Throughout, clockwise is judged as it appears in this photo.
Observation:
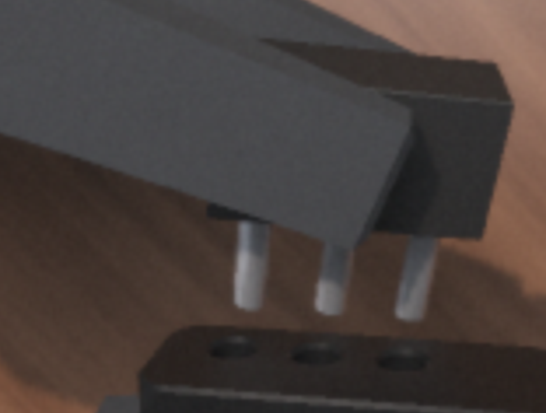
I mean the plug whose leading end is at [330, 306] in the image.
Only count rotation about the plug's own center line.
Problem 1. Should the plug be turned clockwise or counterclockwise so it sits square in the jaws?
clockwise
